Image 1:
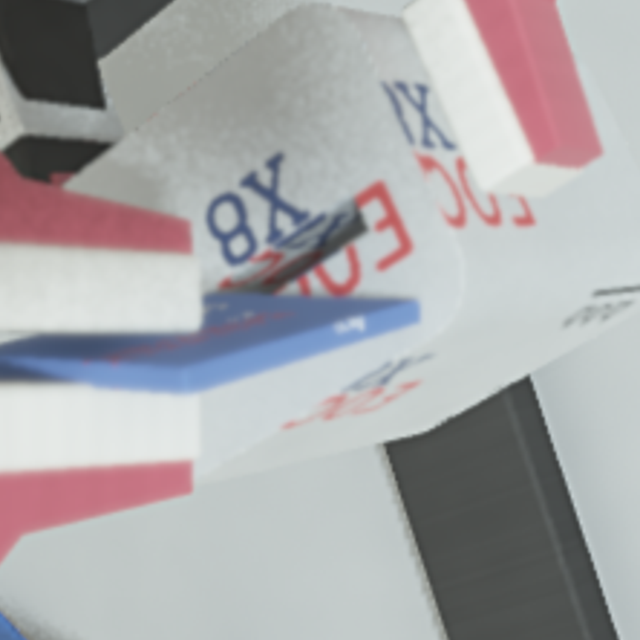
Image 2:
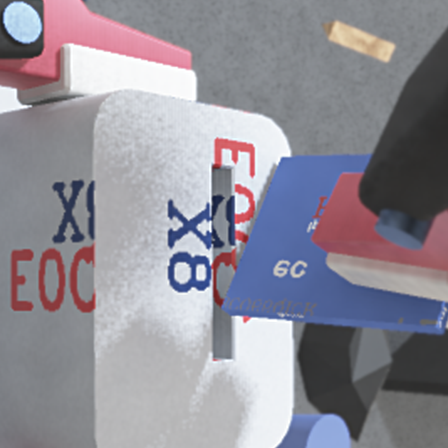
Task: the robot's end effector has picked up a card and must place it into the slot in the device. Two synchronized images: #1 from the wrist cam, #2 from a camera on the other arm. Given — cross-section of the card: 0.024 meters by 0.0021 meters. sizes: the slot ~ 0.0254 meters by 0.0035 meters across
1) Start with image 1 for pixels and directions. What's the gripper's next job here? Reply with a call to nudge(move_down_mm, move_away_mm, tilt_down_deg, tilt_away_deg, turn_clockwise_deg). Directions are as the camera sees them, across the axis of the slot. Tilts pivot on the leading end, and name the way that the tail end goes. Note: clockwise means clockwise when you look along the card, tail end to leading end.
nudge(-3.2, 6.0, -6, -1, -29)

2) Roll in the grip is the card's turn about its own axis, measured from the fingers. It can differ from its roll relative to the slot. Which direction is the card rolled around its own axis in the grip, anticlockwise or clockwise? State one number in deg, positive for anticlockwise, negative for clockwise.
-3
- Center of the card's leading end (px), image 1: (313, 307)
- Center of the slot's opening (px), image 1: (263, 277)
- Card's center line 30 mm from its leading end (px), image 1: (83, 369)
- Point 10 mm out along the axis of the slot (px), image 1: (194, 281)
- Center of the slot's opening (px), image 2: (223, 264)
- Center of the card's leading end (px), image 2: (255, 233)
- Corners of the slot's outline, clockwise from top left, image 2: (213, 166), (233, 168), (234, 359), (214, 361)
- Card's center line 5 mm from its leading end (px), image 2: (284, 234)
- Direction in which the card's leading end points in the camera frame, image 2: [-0.86, -0.06, 0.50]
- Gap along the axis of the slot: 0.6 mm
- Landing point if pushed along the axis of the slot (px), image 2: (252, 233)
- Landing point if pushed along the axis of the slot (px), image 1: (317, 306)
